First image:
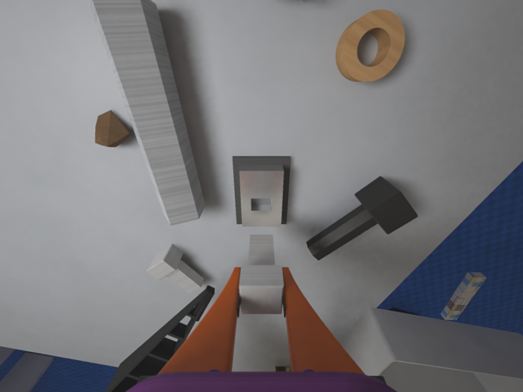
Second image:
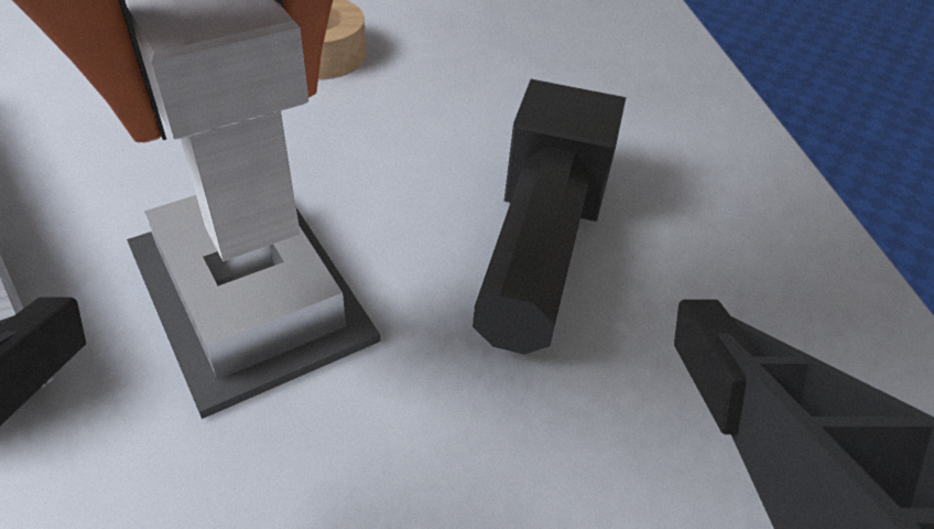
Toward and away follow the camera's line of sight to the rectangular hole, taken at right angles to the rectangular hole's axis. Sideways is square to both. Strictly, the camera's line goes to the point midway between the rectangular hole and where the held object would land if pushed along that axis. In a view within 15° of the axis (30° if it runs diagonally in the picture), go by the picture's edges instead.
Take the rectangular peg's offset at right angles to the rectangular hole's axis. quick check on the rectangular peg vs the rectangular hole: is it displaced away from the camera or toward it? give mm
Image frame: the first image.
away from the camera, 18.9 mm
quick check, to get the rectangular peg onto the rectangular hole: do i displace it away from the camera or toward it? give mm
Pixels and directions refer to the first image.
toward the camera, 18.9 mm
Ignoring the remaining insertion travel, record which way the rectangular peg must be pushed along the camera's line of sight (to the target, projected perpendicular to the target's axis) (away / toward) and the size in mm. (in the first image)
Toward, 18.9 mm
